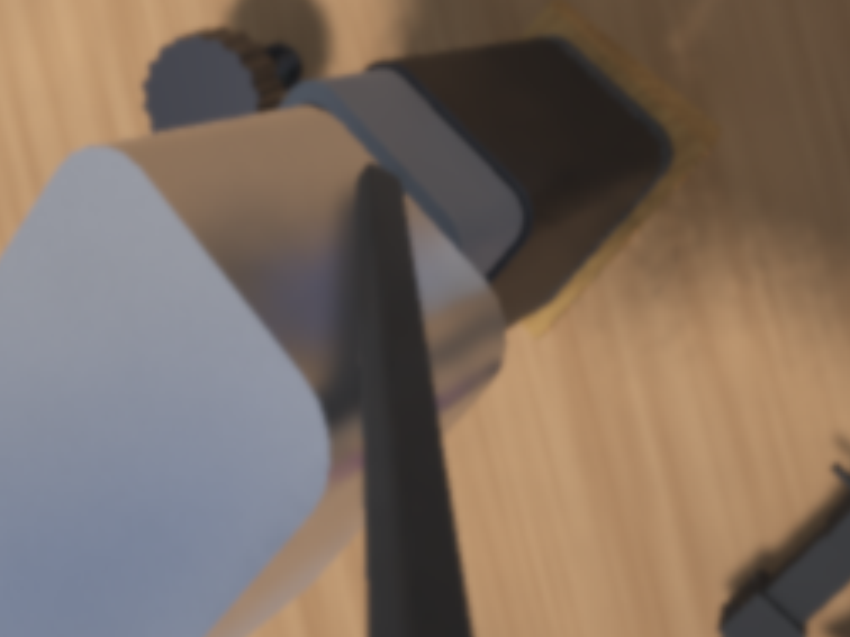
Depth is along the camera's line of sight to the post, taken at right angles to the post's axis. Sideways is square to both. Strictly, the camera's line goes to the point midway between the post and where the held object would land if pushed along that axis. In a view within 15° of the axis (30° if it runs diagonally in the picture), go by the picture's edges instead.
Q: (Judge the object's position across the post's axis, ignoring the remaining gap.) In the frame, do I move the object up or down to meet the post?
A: up
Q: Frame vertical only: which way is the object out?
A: Toward the bottom
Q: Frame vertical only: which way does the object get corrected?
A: Toward the top
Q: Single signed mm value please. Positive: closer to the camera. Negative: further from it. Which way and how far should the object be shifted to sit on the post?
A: -9.2
